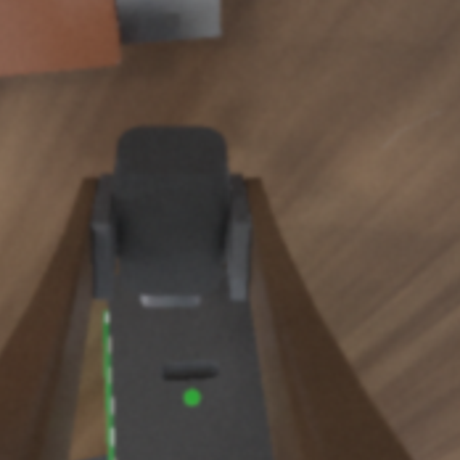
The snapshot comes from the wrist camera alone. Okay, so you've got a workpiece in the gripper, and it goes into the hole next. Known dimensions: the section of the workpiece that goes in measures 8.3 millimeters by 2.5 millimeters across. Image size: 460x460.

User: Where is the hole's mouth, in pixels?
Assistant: [189, 370]

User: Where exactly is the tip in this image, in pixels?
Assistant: [171, 299]

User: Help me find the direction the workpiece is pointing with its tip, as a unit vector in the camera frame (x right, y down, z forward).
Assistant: [0.00, 0.58, 0.81]

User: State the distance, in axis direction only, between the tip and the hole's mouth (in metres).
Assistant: 0.0103

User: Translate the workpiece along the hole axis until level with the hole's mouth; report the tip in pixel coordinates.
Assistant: [171, 335]

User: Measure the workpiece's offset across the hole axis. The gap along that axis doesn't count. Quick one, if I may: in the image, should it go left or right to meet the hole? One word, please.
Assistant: right

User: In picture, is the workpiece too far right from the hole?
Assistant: No

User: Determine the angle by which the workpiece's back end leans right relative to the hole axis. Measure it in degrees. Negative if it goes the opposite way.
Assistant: 0.2

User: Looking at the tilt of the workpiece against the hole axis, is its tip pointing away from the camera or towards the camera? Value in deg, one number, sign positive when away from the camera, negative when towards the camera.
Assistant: 0.3

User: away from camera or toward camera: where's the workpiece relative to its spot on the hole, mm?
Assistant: away from camera, 5.7 mm

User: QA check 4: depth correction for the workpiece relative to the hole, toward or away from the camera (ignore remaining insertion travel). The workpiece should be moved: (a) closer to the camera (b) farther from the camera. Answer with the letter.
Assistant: a

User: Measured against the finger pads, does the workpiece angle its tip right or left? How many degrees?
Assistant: 0.2° left

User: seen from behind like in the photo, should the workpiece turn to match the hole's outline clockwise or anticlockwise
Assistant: anticlockwise

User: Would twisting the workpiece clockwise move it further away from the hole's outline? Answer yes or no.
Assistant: Yes
